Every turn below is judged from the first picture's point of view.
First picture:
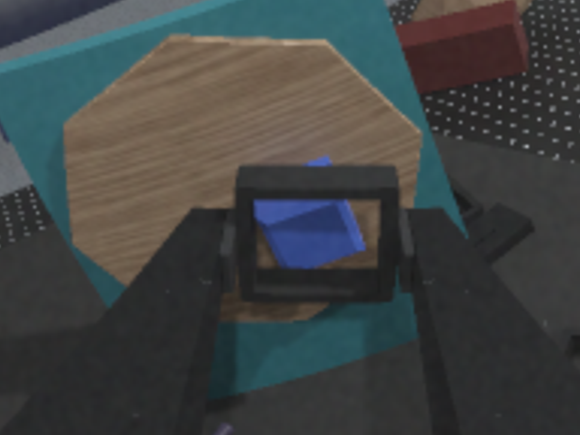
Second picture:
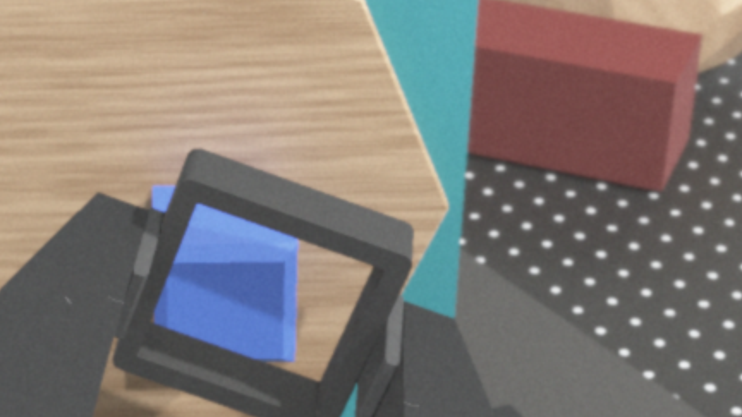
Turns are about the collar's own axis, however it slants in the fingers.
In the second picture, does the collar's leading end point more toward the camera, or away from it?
away
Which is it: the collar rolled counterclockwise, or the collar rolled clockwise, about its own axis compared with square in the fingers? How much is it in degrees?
0 deg
